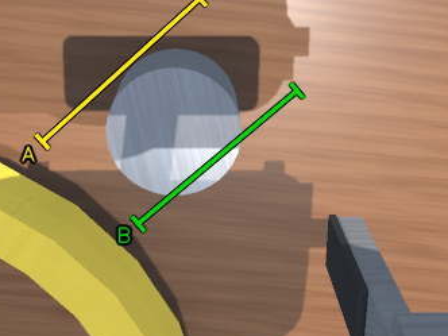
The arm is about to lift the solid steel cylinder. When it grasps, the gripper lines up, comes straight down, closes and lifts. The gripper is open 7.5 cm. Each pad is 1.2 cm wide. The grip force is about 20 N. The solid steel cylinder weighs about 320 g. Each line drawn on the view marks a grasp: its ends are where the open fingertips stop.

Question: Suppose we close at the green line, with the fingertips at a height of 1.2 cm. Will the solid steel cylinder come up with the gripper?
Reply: No.
